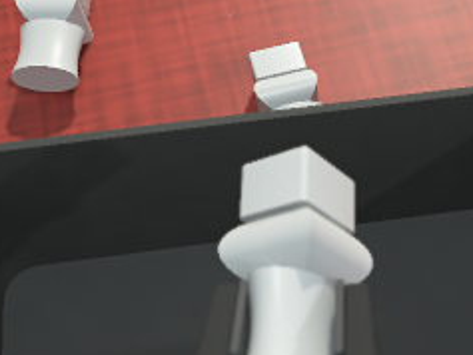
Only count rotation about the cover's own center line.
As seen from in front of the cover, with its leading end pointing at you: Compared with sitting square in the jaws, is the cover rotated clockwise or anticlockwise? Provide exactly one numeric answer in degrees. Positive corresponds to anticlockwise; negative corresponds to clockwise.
-31.4
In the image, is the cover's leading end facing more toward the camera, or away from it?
Away
